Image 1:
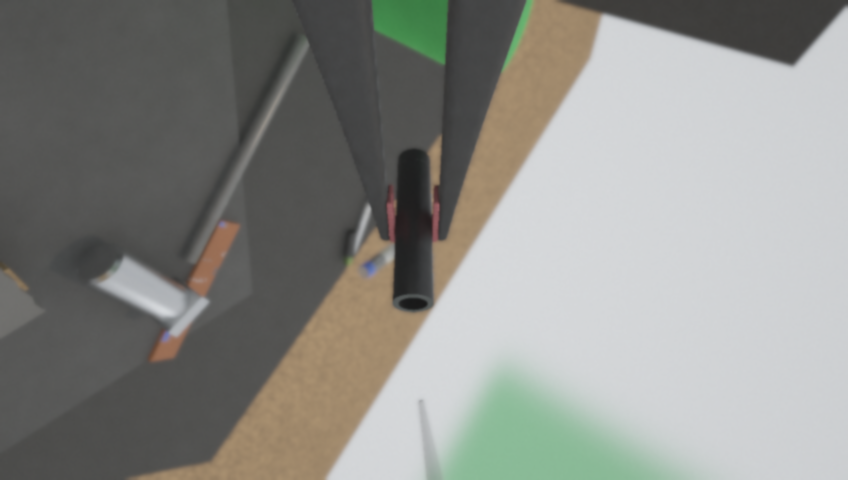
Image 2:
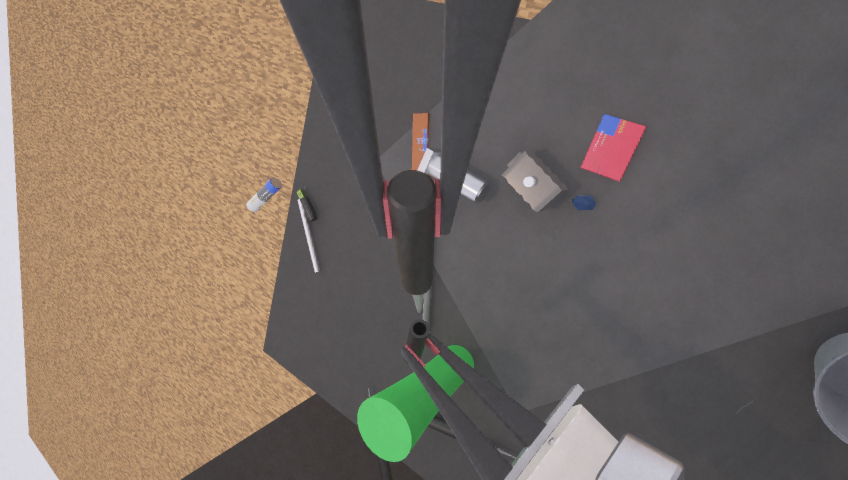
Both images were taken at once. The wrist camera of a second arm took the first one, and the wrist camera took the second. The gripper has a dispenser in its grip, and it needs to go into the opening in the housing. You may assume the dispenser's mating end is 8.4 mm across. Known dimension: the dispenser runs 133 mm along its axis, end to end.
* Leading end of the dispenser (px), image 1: (420, 400)
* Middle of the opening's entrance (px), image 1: (413, 303)
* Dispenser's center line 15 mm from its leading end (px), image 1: (432, 463)
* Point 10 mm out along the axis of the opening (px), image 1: (412, 336)
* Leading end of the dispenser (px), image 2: (419, 311)
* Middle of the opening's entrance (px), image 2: (419, 328)
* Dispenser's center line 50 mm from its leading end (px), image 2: (417, 283)
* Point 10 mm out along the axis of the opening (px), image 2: (421, 322)
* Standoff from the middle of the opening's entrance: 27.0 mm
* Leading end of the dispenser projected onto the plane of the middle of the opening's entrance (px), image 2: (415, 328)
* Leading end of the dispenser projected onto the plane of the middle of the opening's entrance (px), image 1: (420, 306)
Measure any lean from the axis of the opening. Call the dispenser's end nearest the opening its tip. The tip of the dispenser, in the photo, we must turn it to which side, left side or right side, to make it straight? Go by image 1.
right
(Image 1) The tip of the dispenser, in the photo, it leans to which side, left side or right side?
left
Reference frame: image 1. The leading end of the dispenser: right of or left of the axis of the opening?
Right
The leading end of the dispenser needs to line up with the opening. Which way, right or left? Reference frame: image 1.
Left
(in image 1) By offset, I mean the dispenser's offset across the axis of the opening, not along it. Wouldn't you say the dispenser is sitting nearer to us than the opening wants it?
No
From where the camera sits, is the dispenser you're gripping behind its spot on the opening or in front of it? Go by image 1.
Behind
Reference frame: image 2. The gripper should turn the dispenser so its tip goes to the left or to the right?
So the tip goes to the left.
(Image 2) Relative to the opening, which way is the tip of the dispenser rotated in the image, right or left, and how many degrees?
Right, 4.3 degrees
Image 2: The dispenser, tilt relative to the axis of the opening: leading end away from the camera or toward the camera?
Away
